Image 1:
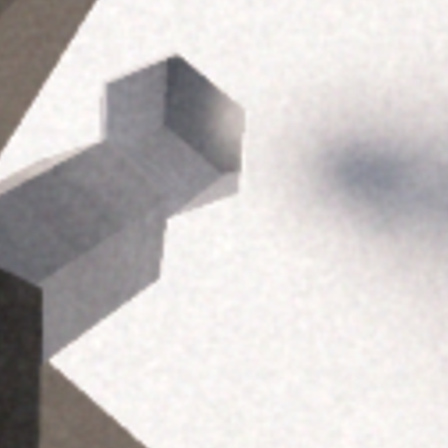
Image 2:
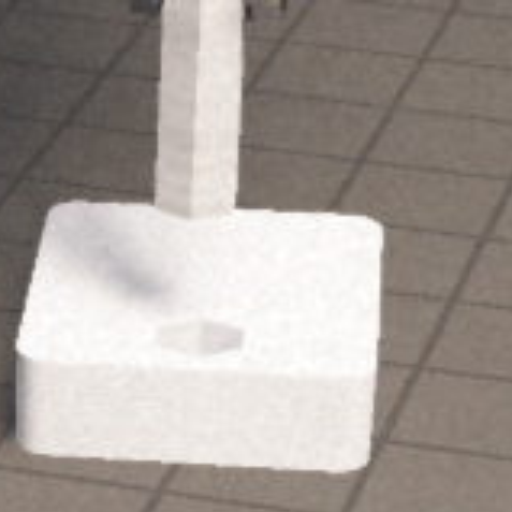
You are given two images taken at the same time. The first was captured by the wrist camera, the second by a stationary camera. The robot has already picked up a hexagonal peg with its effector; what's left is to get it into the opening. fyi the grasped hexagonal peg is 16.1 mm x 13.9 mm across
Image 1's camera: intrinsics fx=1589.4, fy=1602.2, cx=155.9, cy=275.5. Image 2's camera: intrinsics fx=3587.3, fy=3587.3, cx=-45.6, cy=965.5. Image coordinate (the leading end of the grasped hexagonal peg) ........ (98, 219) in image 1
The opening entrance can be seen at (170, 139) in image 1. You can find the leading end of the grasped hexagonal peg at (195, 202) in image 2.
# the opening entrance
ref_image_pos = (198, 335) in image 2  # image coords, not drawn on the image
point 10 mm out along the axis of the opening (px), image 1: (130, 167)
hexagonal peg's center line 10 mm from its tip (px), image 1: (44, 252)
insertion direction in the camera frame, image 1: [0.42, -0.35, 0.84]
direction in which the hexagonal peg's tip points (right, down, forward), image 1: [0.45, -0.32, 0.83]
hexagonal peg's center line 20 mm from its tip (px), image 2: (200, 98)
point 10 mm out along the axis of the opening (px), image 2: (201, 284)
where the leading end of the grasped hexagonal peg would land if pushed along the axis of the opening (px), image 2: (189, 327)
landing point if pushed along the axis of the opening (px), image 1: (201, 144)
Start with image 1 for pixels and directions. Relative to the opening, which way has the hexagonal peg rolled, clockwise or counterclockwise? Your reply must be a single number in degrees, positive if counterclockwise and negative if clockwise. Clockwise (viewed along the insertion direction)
-3
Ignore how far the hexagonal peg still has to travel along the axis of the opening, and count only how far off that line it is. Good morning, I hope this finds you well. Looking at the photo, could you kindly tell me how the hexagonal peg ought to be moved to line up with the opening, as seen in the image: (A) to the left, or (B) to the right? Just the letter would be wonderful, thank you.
A
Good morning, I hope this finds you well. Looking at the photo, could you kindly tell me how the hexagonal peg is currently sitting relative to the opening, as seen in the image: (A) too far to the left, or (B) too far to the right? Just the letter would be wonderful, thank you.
B
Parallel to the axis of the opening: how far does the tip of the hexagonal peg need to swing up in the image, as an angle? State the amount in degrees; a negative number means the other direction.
+1
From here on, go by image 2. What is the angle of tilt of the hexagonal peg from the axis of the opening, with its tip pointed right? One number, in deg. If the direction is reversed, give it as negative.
0
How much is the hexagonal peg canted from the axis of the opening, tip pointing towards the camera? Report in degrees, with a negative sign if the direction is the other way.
-2
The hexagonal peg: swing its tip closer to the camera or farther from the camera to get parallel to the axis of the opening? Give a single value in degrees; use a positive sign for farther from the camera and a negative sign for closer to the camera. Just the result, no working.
-2
